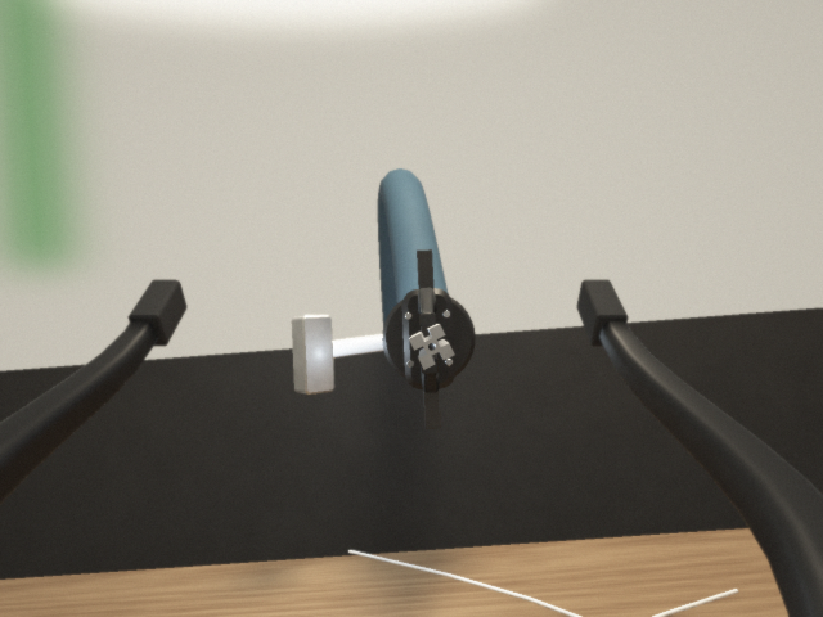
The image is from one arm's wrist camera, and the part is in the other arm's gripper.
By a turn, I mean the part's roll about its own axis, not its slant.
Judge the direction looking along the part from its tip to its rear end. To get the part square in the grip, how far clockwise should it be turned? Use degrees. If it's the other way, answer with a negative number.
23
